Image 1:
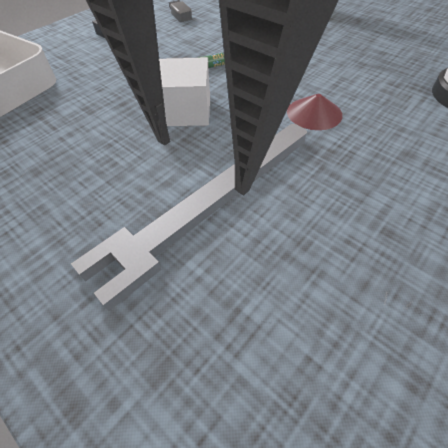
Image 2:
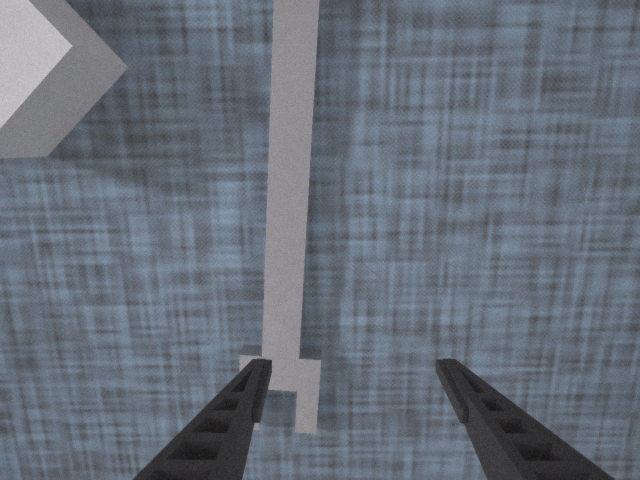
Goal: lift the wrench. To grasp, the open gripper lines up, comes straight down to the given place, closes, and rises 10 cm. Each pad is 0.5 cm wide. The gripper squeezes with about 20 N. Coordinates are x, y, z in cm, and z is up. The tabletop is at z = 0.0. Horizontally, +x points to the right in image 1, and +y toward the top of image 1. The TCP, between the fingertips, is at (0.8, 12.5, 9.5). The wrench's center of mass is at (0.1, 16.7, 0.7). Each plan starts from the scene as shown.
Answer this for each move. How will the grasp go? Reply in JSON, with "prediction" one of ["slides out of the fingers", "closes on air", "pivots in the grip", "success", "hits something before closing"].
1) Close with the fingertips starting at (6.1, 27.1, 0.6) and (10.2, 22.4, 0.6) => {"prediction": "pivots in the grip"}
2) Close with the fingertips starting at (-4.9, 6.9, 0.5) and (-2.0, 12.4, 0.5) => {"prediction": "hits something before closing"}
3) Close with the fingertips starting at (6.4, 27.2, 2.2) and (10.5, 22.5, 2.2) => {"prediction": "closes on air"}
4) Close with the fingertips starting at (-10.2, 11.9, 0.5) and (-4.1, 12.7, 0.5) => {"prediction": "hits something before closing"}
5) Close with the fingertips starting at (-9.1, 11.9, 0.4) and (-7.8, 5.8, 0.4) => {"prediction": "pivots in the grip"}
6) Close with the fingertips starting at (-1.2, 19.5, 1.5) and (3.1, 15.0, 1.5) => {"prediction": "closes on air"}
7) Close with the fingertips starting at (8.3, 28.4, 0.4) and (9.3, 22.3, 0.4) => {"prediction": "pivots in the grip"}
